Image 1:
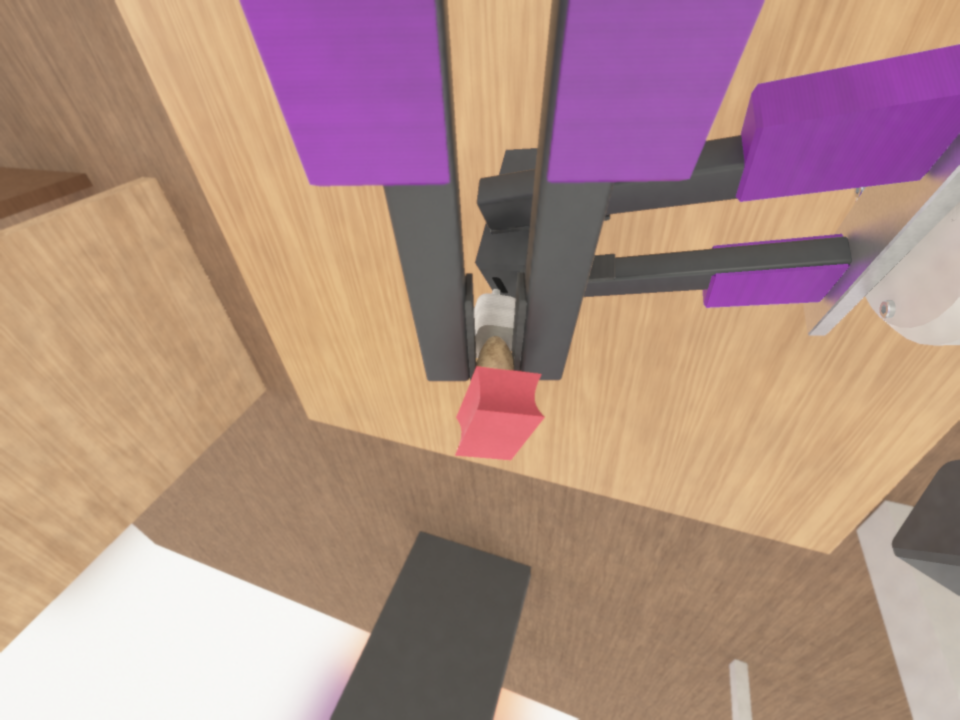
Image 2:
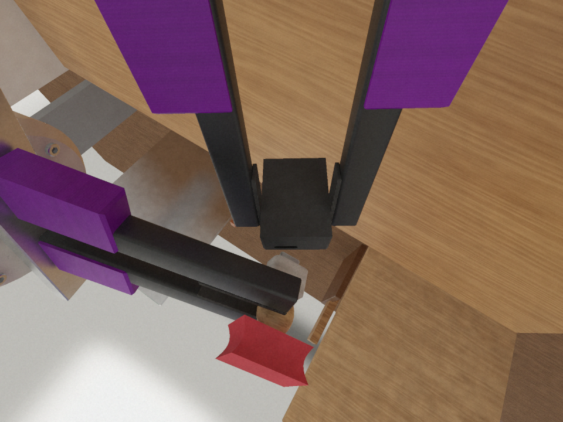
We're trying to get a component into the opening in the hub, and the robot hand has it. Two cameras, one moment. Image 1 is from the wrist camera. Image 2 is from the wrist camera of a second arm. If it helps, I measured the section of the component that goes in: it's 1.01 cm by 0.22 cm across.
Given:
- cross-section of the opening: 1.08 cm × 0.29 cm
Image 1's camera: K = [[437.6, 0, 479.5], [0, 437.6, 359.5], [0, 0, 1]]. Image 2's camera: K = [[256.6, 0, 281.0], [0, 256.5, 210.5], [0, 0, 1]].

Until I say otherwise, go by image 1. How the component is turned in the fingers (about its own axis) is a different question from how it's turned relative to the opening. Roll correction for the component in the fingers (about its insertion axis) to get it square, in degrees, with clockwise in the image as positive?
-14°

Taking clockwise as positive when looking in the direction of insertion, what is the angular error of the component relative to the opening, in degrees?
30°

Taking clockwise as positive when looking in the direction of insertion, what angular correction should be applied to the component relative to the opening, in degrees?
-30°

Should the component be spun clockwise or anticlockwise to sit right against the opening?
anticlockwise

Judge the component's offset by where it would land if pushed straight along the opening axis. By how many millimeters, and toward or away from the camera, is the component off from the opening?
2.6 mm away from the camera.

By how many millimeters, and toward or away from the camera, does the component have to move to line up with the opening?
2.6 mm toward the camera.

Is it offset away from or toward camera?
Away

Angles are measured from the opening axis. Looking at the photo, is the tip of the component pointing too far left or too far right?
It's pointing too far left.

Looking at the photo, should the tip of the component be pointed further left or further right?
It should be pointed further right.

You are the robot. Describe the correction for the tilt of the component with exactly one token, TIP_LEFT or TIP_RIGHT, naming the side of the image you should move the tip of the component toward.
TIP_RIGHT

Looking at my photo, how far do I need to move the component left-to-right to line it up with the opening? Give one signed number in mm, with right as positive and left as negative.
+1.2 mm

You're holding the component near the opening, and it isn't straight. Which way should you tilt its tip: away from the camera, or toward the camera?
toward

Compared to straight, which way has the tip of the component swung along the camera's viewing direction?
Away from the camera
